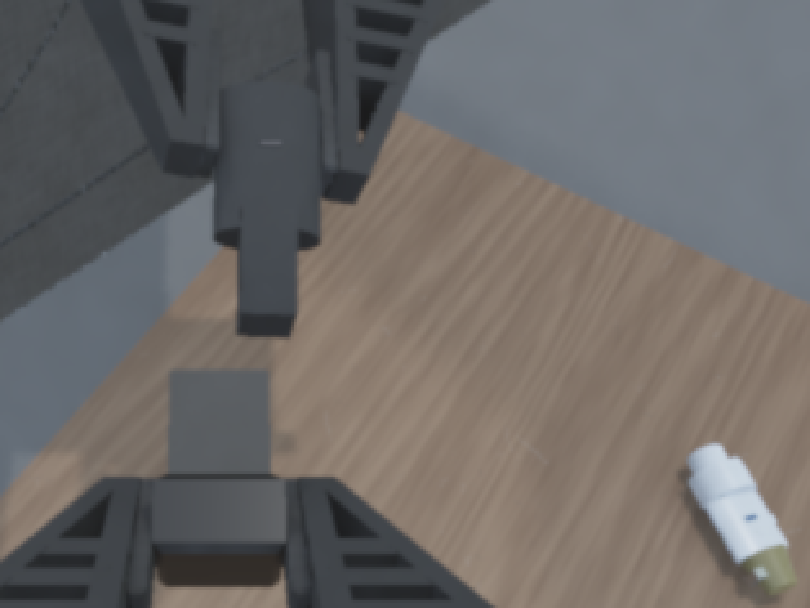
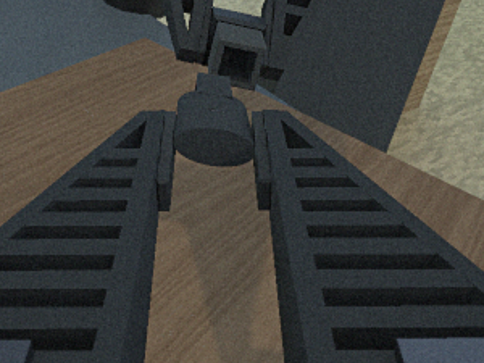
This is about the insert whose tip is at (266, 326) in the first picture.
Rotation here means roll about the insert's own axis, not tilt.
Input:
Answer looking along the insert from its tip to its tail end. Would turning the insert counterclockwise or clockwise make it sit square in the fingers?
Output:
clockwise

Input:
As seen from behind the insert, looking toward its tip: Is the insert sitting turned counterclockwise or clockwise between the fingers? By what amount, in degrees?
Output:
10 deg clockwise
